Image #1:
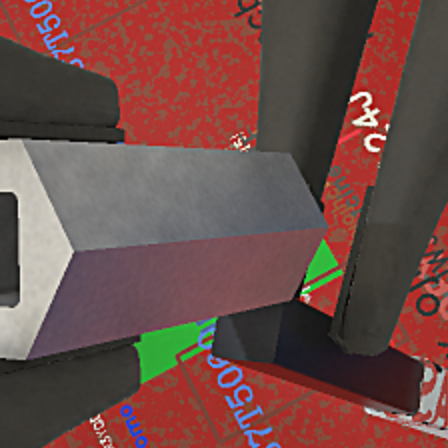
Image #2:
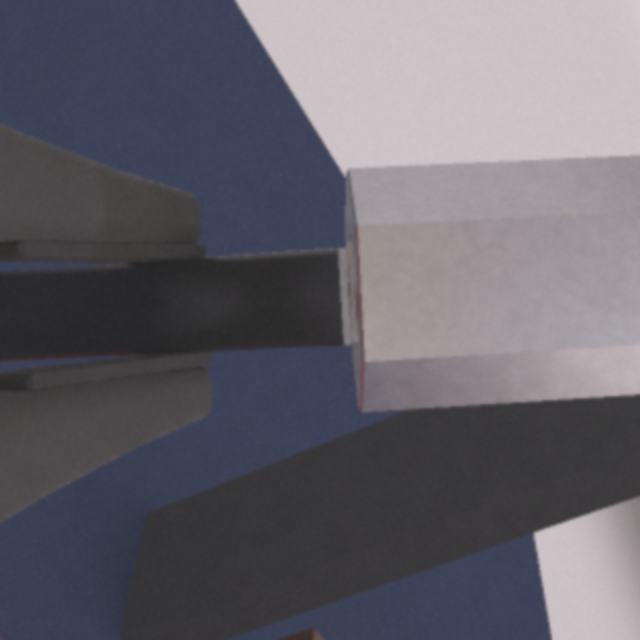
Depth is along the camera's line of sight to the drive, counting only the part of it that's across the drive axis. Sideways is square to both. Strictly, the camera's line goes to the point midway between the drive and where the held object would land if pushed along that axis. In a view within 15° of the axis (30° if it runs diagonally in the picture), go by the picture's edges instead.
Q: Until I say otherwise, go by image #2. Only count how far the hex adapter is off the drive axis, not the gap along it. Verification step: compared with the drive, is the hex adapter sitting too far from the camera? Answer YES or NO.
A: NO
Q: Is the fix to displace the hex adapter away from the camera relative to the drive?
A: Yes
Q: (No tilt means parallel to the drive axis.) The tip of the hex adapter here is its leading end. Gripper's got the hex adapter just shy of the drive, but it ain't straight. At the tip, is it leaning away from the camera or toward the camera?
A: Toward
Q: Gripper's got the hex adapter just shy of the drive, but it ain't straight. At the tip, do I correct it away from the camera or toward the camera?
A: Away
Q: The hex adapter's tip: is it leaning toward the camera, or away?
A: toward
